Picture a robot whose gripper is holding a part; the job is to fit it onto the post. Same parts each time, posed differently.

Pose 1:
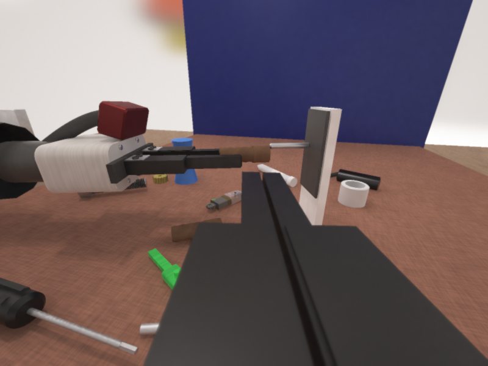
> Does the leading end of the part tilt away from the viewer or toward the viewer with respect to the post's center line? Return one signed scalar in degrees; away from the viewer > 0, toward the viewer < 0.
+1
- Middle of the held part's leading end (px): x=268, y=153
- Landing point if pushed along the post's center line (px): x=269, y=153

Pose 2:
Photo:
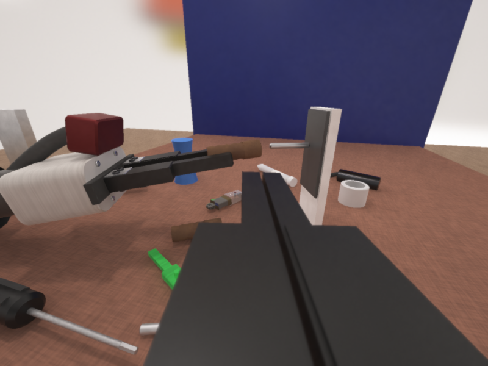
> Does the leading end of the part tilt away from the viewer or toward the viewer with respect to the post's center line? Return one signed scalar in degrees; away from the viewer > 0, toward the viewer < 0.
+6
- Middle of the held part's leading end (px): x=259, y=148
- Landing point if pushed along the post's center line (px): x=271, y=147

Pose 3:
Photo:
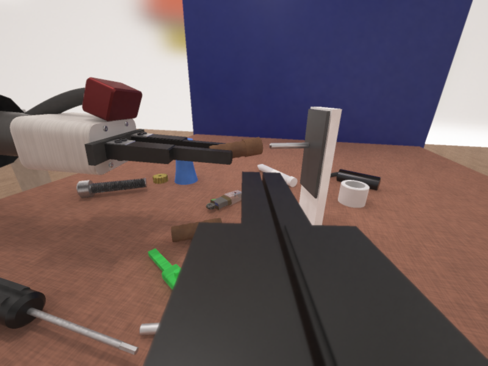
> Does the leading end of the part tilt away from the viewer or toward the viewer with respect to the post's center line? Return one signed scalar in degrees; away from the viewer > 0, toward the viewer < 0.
+9
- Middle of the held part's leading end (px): x=259, y=145
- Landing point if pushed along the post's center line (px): x=269, y=145

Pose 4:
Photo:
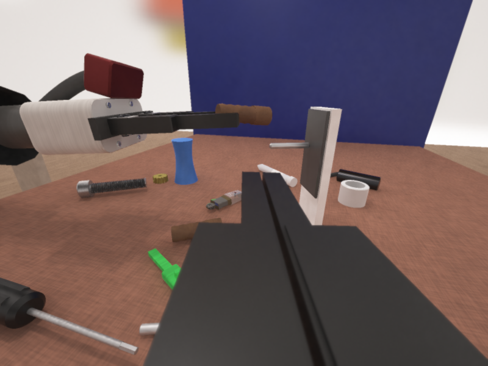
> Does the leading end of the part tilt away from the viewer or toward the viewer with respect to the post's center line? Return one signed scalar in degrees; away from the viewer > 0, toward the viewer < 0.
+18
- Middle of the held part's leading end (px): x=267, y=116
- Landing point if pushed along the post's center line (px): x=271, y=116

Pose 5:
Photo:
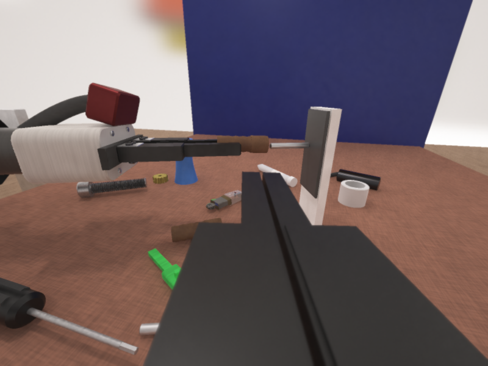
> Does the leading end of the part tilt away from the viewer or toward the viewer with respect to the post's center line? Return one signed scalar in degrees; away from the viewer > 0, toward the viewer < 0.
0
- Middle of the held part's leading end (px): x=266, y=144
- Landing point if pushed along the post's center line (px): x=269, y=144

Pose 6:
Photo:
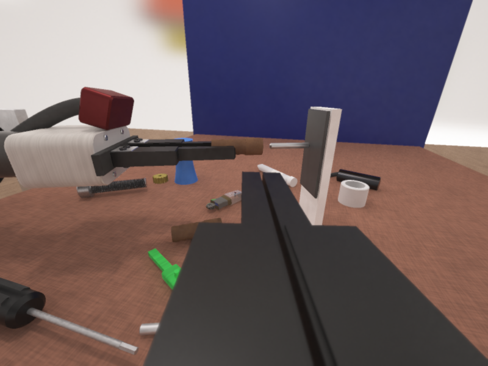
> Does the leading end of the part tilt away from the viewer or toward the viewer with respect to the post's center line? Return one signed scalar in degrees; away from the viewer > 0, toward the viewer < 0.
0
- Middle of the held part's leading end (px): x=261, y=146
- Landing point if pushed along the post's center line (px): x=269, y=146
